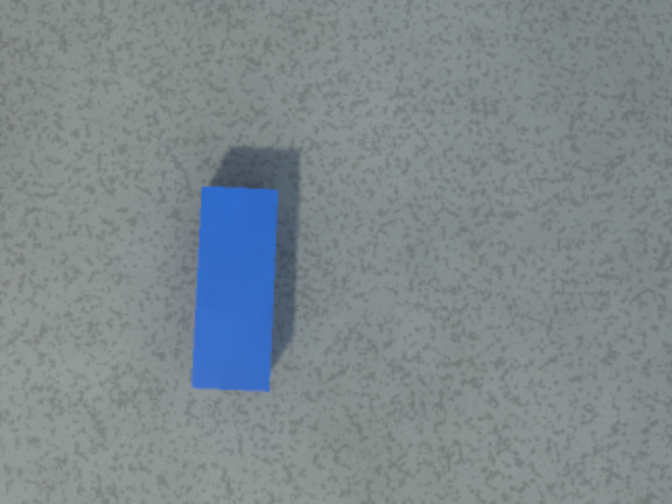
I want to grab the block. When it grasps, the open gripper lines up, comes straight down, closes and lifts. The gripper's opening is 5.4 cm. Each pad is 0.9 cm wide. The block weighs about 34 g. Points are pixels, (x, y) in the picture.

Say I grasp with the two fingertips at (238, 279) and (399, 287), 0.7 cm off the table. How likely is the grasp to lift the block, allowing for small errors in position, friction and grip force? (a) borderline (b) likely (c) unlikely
c
